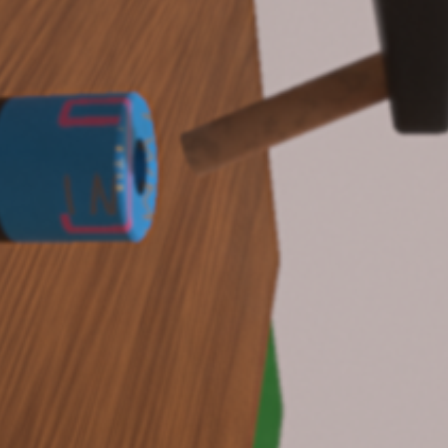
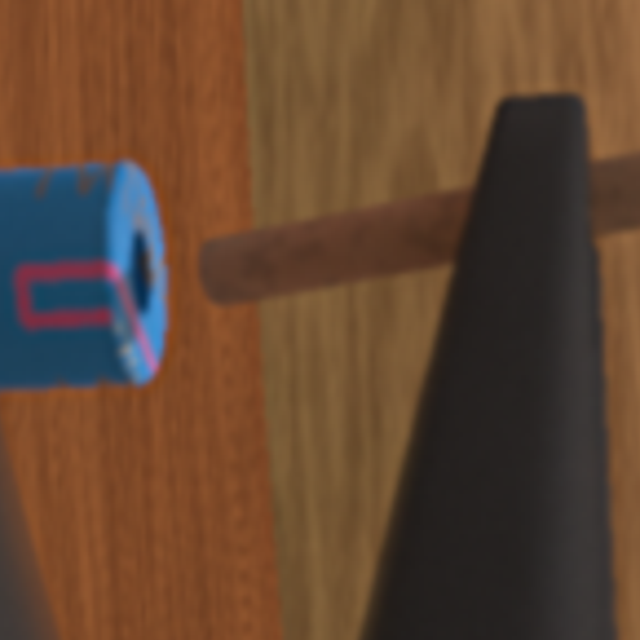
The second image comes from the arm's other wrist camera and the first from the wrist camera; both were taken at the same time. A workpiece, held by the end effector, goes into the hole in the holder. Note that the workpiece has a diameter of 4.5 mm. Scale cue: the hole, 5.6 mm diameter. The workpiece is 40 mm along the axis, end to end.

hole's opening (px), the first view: (140, 166)
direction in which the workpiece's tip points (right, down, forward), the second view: [-0.92, 0.19, 0.34]
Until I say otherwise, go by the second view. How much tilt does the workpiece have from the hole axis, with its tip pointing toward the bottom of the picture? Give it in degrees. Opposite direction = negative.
7
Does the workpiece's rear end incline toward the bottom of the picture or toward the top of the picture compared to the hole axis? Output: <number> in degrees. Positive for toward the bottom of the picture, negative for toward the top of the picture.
-7
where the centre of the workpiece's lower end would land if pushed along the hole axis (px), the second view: (136, 277)
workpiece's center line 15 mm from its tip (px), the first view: (336, 94)
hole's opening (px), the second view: (141, 273)
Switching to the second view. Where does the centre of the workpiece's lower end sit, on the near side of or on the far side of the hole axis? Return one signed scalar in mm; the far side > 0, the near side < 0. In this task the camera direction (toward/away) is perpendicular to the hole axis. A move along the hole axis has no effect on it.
-1.3
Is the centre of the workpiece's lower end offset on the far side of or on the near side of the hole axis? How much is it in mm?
near side, 1.3 mm
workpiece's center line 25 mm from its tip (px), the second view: (572, 203)
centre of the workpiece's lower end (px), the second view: (217, 273)
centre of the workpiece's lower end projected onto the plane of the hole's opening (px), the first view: (137, 156)
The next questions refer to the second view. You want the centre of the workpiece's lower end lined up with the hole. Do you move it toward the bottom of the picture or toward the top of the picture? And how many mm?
up, 0.3 mm
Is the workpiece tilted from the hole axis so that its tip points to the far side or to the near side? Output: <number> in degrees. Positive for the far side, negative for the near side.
20
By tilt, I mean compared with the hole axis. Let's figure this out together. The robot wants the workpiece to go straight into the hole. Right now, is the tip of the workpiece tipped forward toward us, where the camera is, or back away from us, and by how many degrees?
Back away from us, 20 degrees.
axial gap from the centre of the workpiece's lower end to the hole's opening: 5.3 mm
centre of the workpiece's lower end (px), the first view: (191, 155)
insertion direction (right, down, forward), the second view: [-1.00, 0.06, 0.00]
